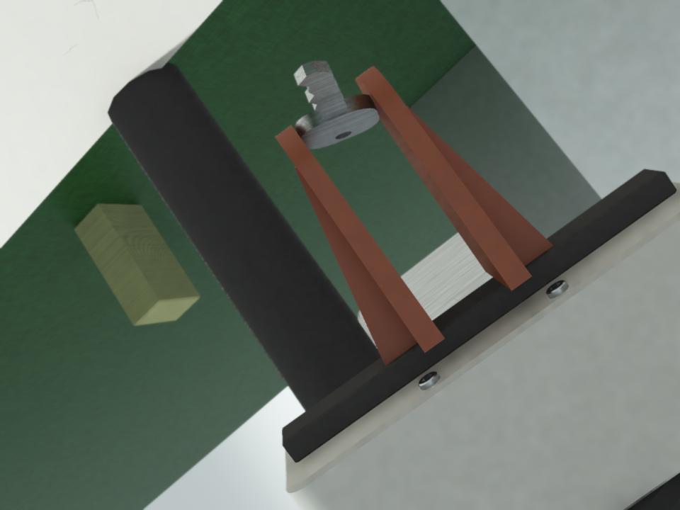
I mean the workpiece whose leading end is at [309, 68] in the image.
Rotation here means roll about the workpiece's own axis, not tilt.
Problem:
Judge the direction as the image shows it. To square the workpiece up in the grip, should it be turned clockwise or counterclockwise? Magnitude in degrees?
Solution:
counterclockwise, 15 deg
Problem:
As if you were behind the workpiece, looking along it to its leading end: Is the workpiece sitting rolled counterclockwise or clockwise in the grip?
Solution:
counterclockwise
